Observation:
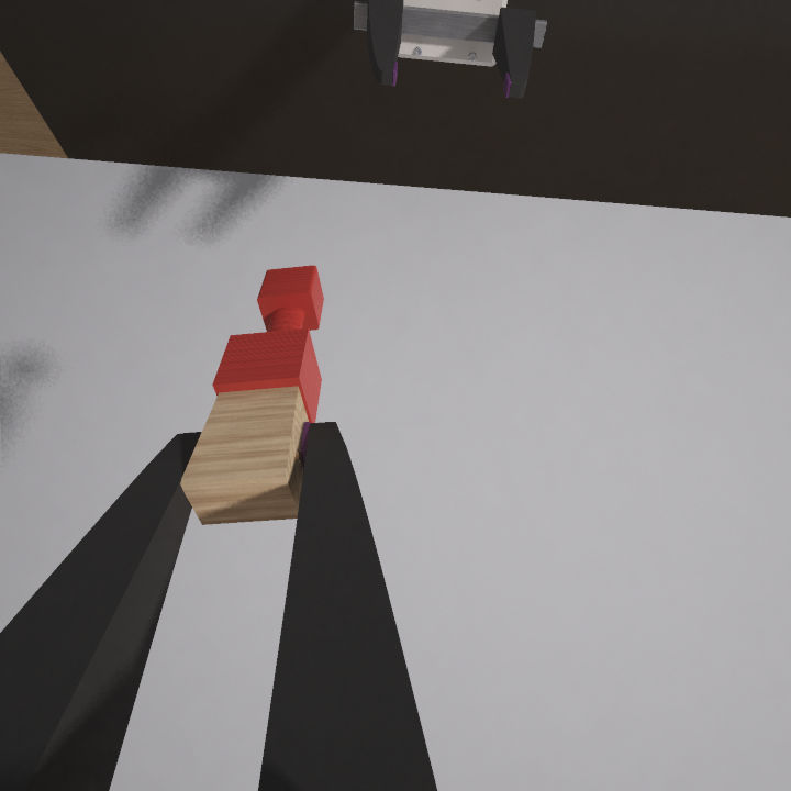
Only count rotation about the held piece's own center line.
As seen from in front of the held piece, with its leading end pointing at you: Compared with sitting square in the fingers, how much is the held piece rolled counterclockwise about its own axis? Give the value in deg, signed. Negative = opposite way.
-4.8

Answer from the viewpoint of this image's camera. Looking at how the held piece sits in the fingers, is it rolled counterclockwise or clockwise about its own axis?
counterclockwise

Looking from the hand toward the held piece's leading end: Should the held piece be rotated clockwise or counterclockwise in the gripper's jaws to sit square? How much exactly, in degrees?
clockwise, 4.8°
